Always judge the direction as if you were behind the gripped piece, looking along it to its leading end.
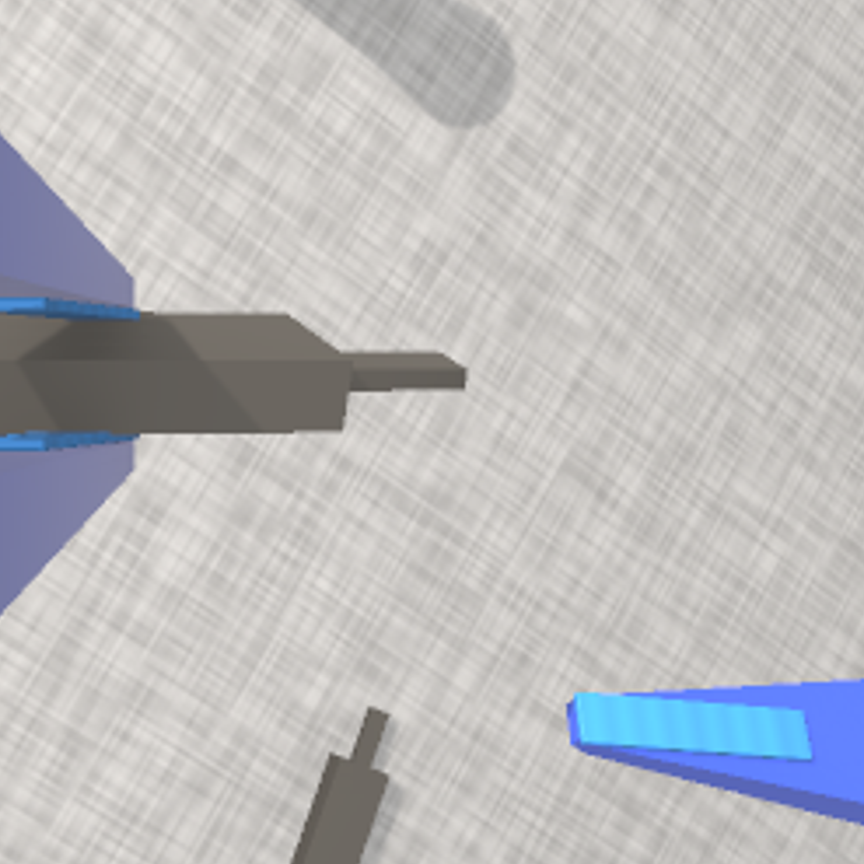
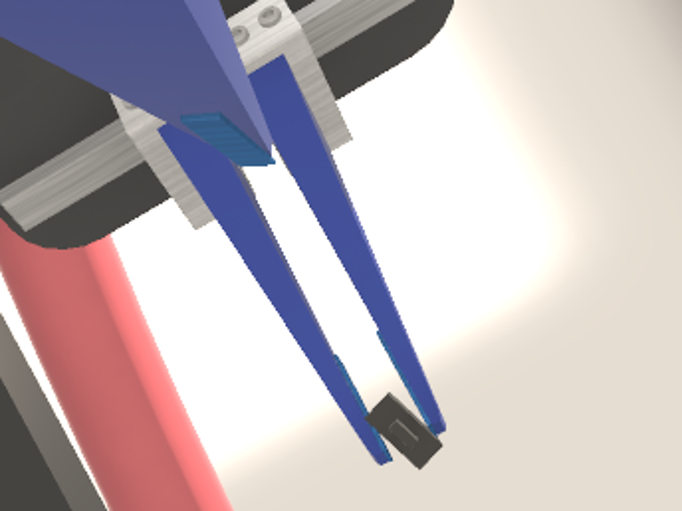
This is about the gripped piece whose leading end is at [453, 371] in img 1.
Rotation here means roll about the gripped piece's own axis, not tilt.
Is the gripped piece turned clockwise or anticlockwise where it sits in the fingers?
clockwise
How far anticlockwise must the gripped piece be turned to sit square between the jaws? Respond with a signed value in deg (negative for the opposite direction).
18.1
